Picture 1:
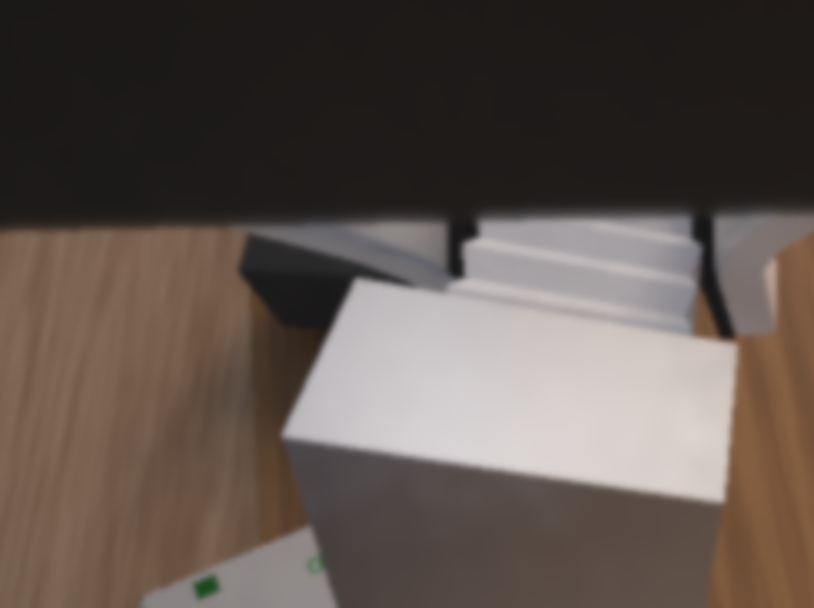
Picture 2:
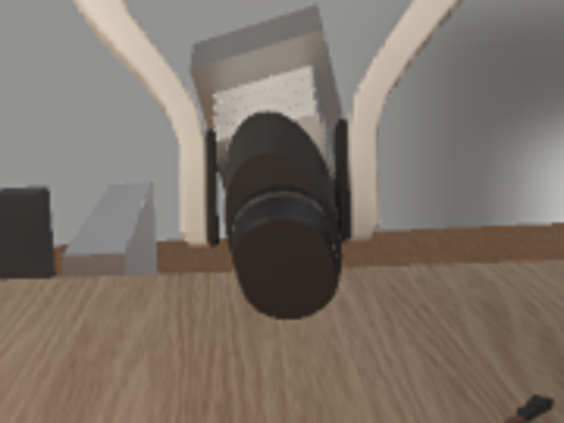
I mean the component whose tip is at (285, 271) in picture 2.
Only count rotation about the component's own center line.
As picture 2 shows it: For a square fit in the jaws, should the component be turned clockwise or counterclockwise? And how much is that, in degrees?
Clockwise, 13°
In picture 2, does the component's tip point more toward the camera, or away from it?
Toward
